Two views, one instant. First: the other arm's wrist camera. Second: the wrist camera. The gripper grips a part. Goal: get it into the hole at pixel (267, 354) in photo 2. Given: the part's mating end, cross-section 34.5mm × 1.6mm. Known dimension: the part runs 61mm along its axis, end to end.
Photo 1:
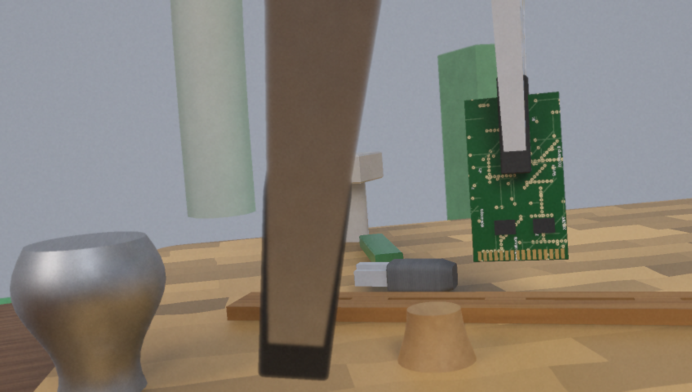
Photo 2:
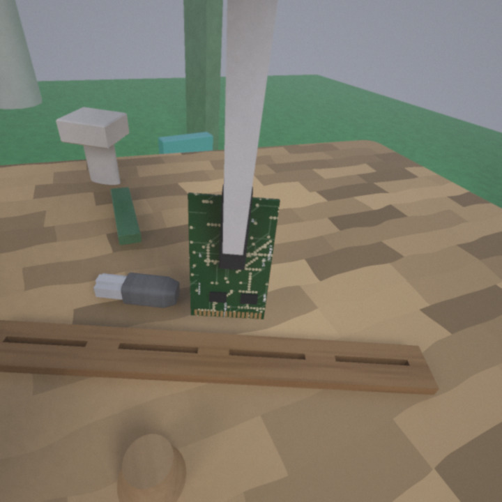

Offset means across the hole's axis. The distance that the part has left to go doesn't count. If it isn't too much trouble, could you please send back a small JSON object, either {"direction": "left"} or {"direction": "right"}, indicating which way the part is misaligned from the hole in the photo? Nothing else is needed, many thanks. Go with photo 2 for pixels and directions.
{"direction": "left"}
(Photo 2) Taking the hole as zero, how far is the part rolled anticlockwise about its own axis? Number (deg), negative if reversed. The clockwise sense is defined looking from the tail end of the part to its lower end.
0.0
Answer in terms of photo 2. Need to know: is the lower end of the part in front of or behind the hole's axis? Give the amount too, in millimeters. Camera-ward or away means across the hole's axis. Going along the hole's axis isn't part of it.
Behind, 9.6 mm
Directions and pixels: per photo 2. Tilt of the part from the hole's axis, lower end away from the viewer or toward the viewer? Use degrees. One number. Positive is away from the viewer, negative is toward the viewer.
-5.1
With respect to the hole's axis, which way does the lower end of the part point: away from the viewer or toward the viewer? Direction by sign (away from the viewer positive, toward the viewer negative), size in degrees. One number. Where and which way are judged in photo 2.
-5.1
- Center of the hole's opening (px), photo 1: [579, 298]
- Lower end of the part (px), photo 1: [520, 260]
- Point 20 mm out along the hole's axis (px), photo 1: [576, 242]
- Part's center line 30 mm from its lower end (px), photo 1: [515, 180]
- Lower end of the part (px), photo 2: [227, 316]
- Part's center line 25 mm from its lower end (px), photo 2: [229, 274]
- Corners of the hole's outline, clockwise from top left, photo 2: [229, 349], [304, 353], [305, 359], [228, 355]
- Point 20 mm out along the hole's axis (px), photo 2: [273, 327]
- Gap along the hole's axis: 11.5 mm
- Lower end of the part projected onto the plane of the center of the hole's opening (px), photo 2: [226, 331]
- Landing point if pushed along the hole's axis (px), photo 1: [521, 290]
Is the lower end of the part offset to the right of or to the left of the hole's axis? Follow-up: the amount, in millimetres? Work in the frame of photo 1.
Left, 19.8 mm
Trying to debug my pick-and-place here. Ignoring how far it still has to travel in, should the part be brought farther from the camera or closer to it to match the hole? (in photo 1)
Closer
